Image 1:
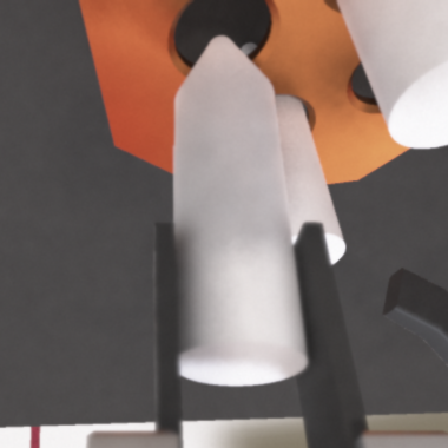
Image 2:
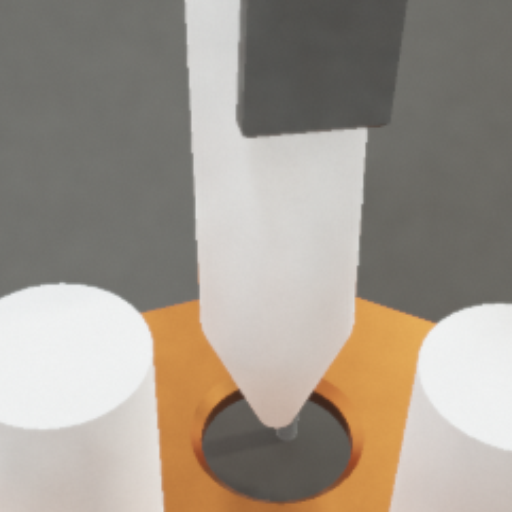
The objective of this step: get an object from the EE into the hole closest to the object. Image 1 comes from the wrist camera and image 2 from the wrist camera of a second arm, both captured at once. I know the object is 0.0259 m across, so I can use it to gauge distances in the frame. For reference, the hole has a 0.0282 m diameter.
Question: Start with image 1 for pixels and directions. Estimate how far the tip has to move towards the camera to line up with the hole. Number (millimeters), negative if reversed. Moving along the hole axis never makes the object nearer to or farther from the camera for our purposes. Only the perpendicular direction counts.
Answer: -0.4

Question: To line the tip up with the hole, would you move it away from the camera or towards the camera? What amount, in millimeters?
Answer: 0.4 mm away

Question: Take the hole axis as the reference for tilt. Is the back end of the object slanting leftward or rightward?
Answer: It slants leftward.

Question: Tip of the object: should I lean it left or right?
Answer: Left.

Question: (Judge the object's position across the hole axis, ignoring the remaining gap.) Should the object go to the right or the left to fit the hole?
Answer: It should go to the right.

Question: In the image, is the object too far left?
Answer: Yes

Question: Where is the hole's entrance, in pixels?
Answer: [223, 38]

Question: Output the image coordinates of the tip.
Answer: [220, 46]

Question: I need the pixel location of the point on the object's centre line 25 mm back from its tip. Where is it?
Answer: [224, 109]

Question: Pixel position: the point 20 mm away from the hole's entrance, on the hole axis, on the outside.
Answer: [234, 87]

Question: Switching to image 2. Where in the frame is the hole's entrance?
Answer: [277, 431]

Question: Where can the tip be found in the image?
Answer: [276, 415]

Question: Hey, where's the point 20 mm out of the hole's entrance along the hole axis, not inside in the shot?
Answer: [281, 358]

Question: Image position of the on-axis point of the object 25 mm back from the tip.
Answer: [277, 309]

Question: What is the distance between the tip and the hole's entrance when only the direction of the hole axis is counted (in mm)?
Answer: 3.2

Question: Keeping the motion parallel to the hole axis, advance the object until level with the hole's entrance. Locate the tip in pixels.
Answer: [275, 426]

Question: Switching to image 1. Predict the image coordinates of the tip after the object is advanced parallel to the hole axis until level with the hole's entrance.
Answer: [218, 38]

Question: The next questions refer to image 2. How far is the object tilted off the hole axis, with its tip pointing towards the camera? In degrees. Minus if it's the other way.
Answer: 5.6

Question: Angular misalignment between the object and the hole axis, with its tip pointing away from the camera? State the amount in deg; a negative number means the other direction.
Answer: -5.6
